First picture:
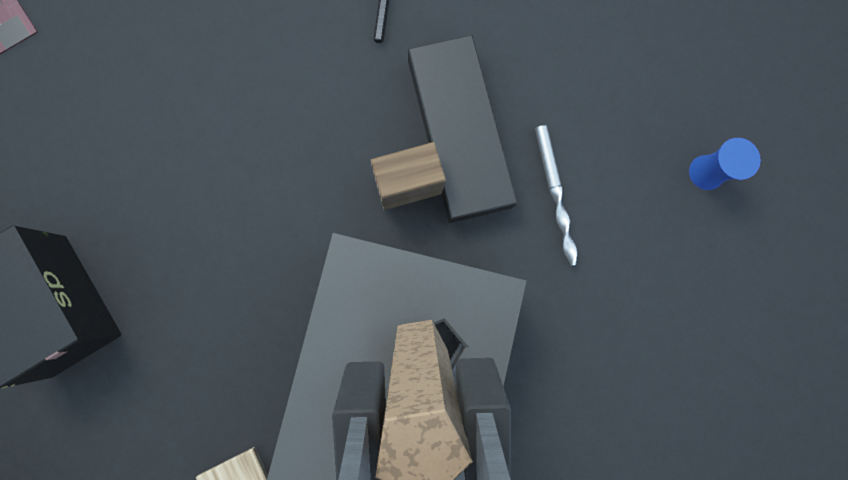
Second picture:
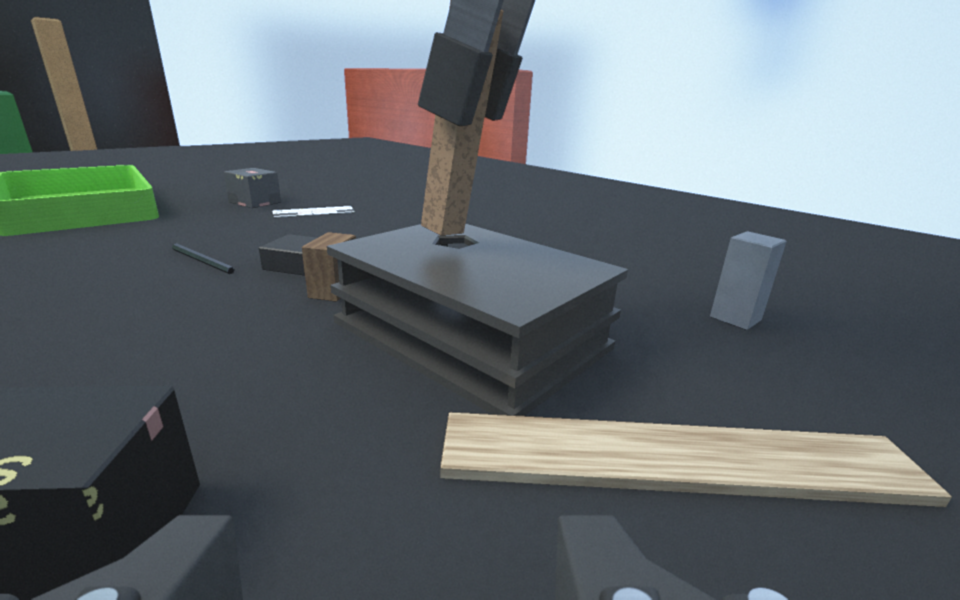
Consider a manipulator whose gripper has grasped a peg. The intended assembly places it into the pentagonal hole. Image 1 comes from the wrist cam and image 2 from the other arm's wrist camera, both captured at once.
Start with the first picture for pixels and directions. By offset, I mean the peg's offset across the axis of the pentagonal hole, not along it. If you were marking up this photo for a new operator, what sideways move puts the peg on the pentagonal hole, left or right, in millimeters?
Right, 7 mm
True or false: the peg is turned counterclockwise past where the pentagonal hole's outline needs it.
False
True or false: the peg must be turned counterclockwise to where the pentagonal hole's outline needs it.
True
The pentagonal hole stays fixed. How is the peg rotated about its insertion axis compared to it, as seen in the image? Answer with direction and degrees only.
clockwise 13 degrees
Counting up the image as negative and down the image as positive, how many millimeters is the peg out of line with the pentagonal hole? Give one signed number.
-2 mm
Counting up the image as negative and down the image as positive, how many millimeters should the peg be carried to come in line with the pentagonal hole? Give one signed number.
+2 mm
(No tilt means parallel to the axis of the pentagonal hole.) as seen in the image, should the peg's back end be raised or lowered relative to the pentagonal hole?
it should be raised.
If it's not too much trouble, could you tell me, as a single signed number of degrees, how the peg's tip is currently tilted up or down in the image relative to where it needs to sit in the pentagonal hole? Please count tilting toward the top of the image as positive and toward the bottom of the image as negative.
+10°
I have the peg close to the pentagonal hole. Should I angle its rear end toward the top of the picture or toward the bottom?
Top
